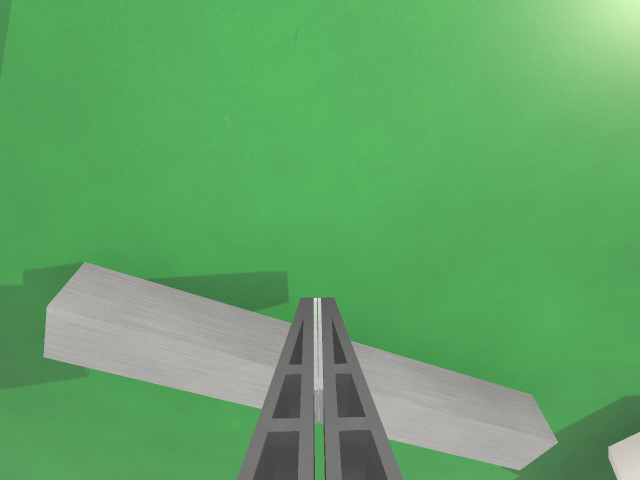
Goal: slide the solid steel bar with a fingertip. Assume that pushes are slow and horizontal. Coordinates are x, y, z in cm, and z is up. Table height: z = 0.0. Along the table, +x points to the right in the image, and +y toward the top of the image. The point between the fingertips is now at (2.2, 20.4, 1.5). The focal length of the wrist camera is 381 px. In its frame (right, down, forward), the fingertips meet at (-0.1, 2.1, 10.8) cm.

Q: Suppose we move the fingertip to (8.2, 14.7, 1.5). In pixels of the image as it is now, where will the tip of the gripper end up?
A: (479, 427)

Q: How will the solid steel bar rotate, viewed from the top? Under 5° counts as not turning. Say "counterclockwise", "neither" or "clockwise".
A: clockwise
